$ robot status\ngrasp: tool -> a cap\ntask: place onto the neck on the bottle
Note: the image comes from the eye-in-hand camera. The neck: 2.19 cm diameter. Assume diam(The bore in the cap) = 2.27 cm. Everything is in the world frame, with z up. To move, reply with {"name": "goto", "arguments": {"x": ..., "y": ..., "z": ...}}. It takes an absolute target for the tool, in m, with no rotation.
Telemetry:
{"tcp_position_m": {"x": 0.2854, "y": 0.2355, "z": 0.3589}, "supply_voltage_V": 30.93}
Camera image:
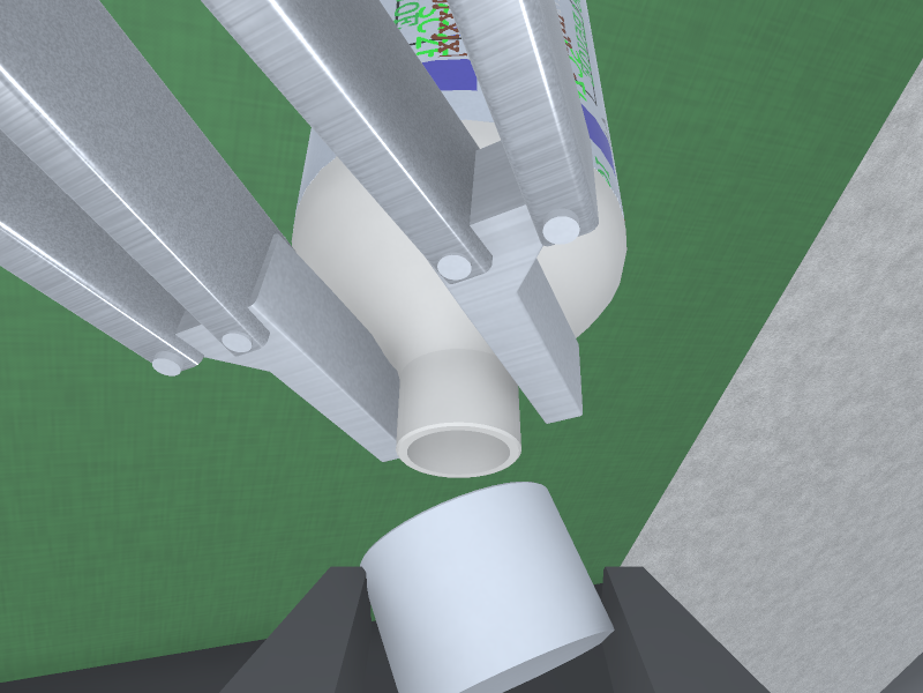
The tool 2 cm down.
{"name": "goto", "arguments": {"x": 0.2854, "y": 0.2355, "z": 0.3389}}
